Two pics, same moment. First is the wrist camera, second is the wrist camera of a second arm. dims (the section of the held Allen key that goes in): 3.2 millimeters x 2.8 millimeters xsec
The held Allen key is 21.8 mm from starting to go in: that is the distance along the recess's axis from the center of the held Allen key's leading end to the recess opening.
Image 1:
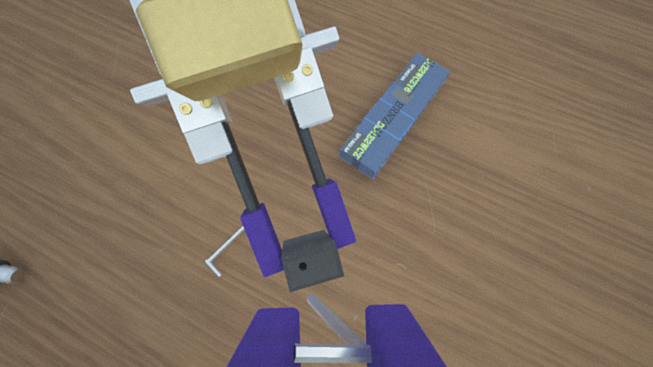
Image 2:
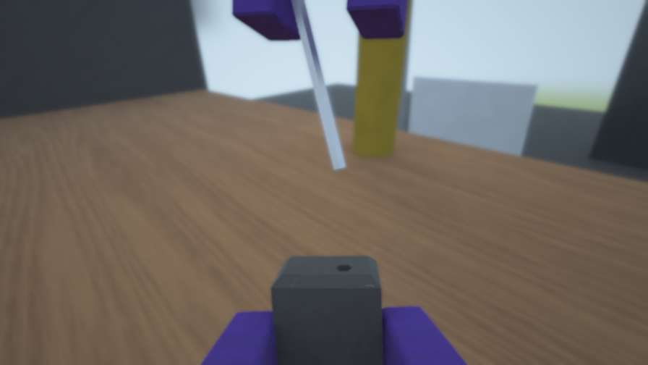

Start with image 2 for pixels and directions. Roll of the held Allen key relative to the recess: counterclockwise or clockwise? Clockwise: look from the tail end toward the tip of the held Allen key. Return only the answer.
Clockwise
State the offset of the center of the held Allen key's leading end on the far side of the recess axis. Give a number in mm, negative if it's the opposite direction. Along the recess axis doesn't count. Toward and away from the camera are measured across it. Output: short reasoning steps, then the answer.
Image 2: tip at (339, 168), recess at (343, 267)
Image 1: tip at (310, 298), recess at (303, 266)
Let g be the gap along the axis, d the offset away from image 2's camera, and s the offset to the right in image 2
s ≈ 0.0 mm
In image 2 it looks 22.4 mm out along the axis: 0.91 g + 0.4 d = 22.4
In image 1 it looks 10.7 mm out along the axis: 0.23 g + 0.97 d + 0.12 s = 10.7
Solving: g = 22.1 mm, d = 5.8 mm
So: 5.8
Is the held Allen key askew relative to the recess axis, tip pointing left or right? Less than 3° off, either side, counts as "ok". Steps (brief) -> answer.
Tip at (339, 168)
30 mm back along its center line: (307, 38)
If it were straight, that would be at (334, 33)
The difference has a component of 27.5 px left
At about 4.5 px/mm, that's 27.5 / 4.5 = 6.1 mm
Its tail end leans asin(6.1 / 30) = 12° that way, so its tip points right
So: Right
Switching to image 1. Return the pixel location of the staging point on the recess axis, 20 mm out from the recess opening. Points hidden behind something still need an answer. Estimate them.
(305, 280)
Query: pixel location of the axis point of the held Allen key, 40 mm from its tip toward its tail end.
(360, 349)
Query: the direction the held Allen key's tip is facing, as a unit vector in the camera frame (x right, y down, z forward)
[-0.31, 0.09, 0.95]
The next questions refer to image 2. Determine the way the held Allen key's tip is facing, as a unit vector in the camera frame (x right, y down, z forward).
[0.25, 0.96, 0.12]
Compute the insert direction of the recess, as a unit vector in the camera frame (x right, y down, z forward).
[0.05, 0.99, 0.14]
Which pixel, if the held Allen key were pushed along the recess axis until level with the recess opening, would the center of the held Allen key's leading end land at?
(343, 257)
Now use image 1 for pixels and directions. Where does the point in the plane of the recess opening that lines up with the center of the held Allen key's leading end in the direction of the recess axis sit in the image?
(307, 280)
